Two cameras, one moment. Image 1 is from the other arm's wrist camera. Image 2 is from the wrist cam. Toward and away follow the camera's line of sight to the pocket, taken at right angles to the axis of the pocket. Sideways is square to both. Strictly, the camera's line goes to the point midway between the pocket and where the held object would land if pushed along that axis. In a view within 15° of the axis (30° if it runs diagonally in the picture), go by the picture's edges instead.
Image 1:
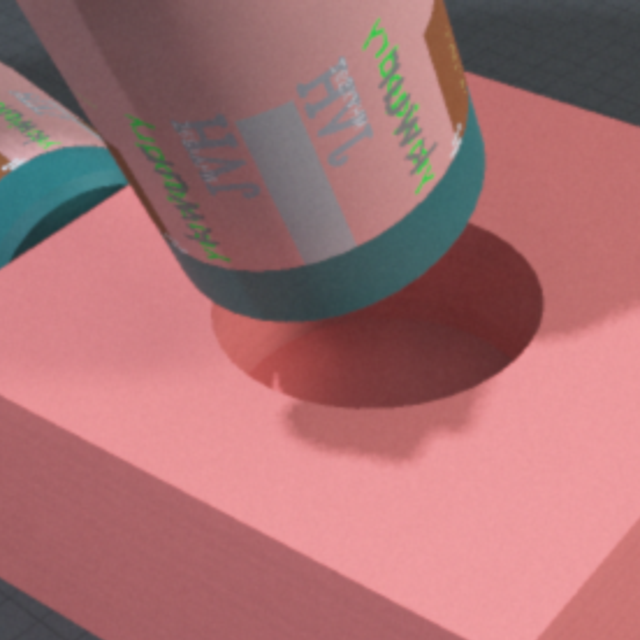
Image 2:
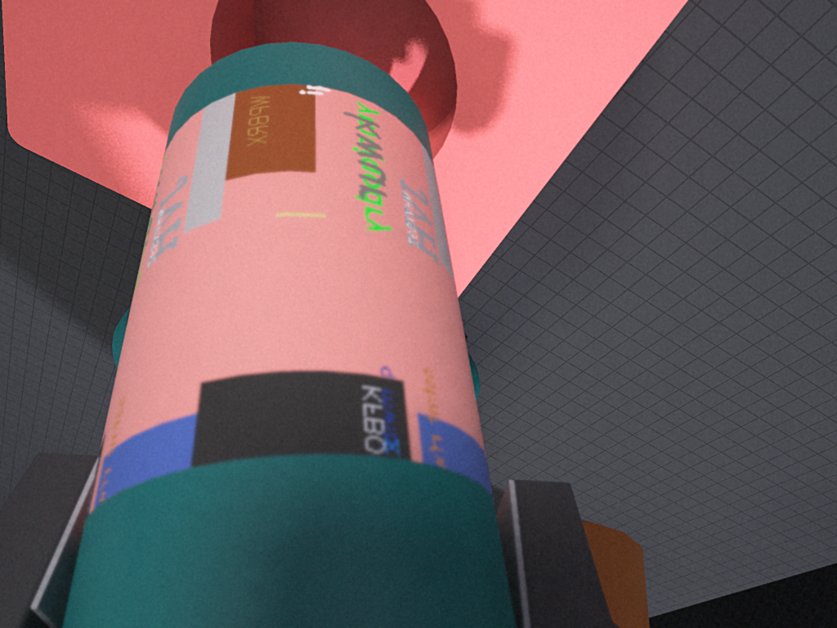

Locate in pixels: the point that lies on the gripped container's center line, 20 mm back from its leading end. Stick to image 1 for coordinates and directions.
[286, 100]
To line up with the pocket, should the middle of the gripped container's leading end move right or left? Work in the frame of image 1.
right
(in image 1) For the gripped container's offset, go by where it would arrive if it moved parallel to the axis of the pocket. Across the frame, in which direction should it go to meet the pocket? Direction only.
right
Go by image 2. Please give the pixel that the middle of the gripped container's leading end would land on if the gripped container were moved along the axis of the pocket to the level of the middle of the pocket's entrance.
[331, 115]
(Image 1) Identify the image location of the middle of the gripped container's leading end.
[329, 197]
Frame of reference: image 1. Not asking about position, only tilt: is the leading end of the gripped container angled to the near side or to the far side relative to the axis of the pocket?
far side
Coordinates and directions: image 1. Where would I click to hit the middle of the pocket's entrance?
[377, 300]
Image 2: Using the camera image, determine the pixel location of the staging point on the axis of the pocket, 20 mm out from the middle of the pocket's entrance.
[300, 128]
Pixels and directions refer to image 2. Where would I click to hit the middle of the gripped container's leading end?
[305, 155]
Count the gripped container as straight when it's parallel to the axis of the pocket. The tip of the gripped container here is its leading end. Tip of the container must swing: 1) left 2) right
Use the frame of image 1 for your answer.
1
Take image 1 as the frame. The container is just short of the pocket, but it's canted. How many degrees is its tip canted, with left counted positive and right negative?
-14°
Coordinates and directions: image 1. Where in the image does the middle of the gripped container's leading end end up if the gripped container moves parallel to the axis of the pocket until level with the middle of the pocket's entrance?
[336, 294]
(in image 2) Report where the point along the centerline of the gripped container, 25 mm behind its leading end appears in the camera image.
[304, 249]
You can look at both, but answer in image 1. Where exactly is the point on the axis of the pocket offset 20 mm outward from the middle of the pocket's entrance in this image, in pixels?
[371, 191]
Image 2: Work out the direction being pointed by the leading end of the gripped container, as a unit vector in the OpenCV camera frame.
[-0.10, -0.81, 0.58]
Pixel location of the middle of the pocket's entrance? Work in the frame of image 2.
[331, 85]
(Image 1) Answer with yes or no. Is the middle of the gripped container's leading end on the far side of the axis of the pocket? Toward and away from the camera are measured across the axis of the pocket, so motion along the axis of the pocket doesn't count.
yes
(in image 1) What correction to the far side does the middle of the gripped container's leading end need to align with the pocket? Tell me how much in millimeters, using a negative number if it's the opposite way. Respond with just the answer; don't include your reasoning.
-2.5
